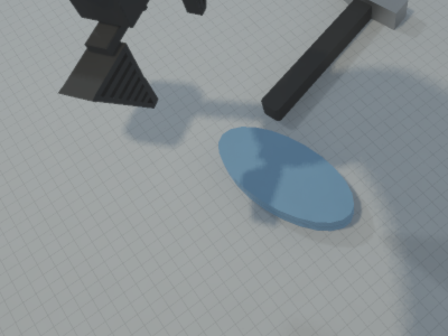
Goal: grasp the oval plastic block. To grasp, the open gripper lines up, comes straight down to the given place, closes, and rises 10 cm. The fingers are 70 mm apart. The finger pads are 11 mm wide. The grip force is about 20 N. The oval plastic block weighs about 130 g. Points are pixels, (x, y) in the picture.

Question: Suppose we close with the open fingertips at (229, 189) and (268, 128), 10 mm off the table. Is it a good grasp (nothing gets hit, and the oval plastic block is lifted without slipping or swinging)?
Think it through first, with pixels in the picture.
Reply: Way in: clear.
The fingers overlap it by 10 mm from their tips.
Width at the pads: 56 mm
Once gripped, the pads press on it about 15° from head-on.
Weight: about 130 g
Center of mass: (285, 177), 40 mm horizontally from the middle of where it's gripped
The pads can hold that.
Answer: Yes
